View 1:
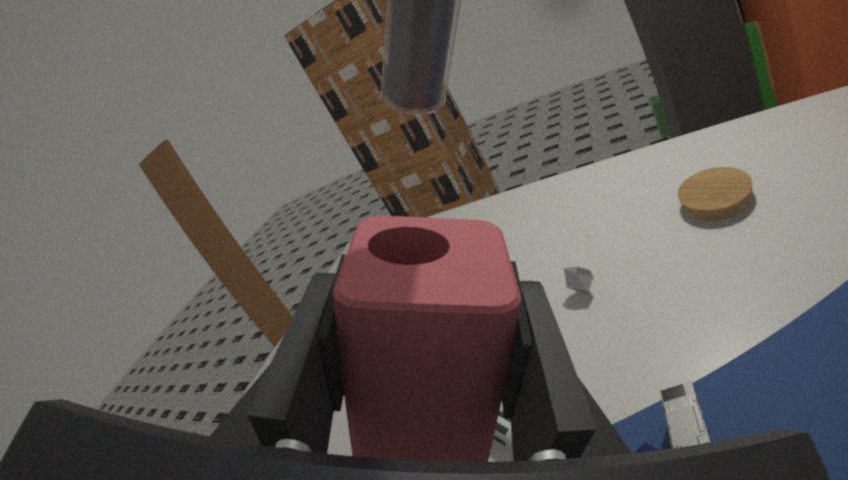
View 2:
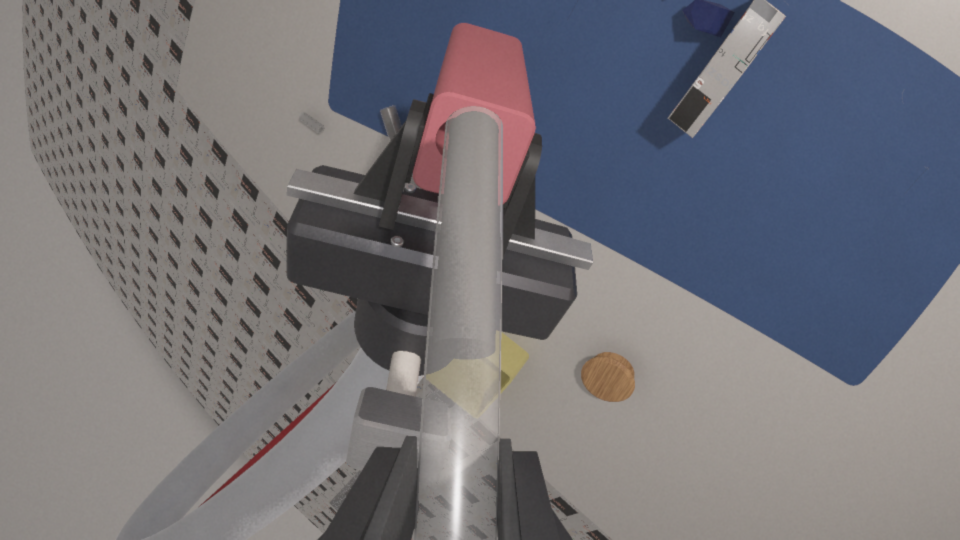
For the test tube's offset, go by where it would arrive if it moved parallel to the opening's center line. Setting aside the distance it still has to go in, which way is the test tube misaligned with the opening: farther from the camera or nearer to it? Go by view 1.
Farther
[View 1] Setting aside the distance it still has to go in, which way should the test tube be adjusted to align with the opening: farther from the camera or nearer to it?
Nearer
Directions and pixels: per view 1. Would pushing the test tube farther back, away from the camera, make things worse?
Yes
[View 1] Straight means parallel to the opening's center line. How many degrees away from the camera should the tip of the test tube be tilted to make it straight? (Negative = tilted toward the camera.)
-20°
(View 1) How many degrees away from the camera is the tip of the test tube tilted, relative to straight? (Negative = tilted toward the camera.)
20°
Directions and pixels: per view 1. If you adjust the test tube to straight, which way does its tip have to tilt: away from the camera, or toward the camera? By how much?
Toward the camera, 20 degrees
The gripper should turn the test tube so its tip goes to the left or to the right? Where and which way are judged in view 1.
So the tip goes to the right.
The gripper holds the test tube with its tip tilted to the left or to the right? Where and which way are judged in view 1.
The tip is tilted to the left.
